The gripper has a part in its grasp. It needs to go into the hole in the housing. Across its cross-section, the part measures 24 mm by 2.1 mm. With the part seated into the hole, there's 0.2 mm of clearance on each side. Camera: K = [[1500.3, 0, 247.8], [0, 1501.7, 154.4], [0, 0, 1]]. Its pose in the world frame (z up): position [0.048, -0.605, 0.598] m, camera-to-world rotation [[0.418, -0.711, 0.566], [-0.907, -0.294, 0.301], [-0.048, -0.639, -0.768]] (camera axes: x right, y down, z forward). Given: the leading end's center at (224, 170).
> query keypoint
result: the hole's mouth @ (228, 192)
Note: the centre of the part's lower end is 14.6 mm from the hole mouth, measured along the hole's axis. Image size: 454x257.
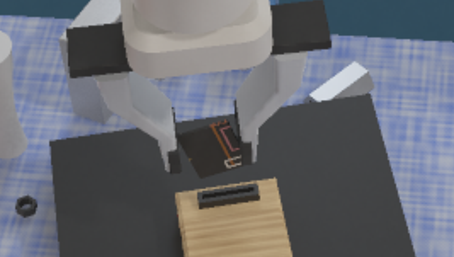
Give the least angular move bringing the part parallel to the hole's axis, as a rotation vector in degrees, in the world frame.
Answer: [13, 8, 0]
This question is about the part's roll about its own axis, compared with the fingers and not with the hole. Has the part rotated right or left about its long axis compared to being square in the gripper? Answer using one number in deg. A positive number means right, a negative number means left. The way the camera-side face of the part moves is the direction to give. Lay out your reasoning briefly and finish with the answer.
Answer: Across its leading end, its midline runs from (200, 177) to (249, 162)
Square in the fingers, that would run from (200, 177) to (249, 162)
So it's rolled about 0°
Answer: 0
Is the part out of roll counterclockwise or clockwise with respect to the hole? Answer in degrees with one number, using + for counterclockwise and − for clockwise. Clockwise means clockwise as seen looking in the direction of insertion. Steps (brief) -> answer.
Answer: Across its leading end, its midline runs from (200, 177) to (249, 162)
Matched to the hole, that would run from (200, 178) to (249, 162)
So it's rolled about 2° clockwise
Answer: -2
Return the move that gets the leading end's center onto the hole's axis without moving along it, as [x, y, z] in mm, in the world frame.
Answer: [-1.3, -1.4, 0.0]
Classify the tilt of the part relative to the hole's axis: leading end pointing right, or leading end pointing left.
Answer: right
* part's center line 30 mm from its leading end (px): (203, 131)
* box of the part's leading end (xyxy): [200, 161, 249, 179]
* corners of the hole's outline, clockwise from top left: (201, 194), (253, 186), (254, 191), (202, 198)
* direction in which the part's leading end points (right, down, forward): [0.31, 0.58, 0.75]
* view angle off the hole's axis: 38°
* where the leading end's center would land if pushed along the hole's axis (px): (226, 190)
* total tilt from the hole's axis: 15°
